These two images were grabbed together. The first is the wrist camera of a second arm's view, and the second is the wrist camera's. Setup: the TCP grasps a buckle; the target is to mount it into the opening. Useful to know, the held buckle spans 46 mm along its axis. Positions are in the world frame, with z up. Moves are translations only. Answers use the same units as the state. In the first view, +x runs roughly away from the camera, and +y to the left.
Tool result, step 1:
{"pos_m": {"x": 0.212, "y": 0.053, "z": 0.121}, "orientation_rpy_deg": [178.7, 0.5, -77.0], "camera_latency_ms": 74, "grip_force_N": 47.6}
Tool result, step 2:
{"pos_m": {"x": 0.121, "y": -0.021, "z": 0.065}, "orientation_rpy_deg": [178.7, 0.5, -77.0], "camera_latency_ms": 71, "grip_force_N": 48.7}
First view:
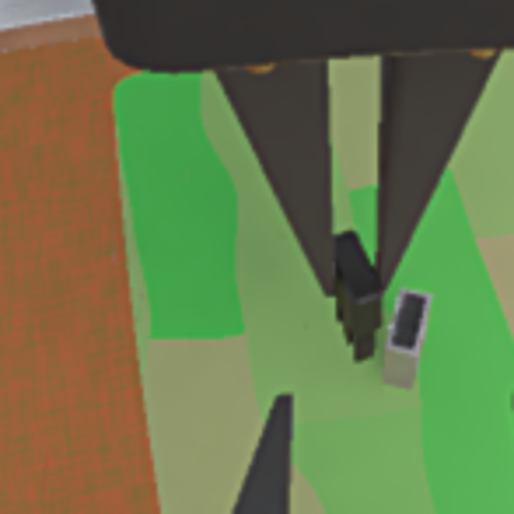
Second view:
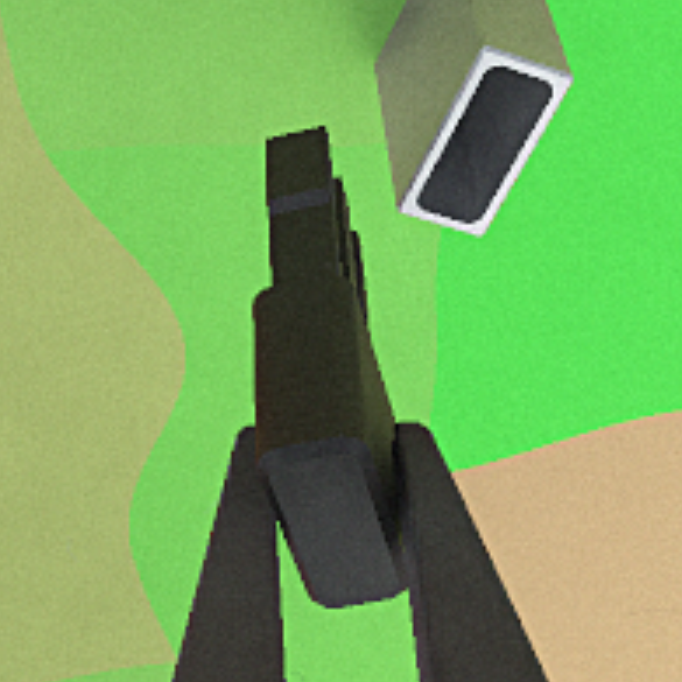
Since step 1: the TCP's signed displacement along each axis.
{"x": -0.091, "y": -0.074, "z": -0.056}
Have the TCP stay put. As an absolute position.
{"x": 0.121, "y": -0.021, "z": 0.065}
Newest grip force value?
48.7 N
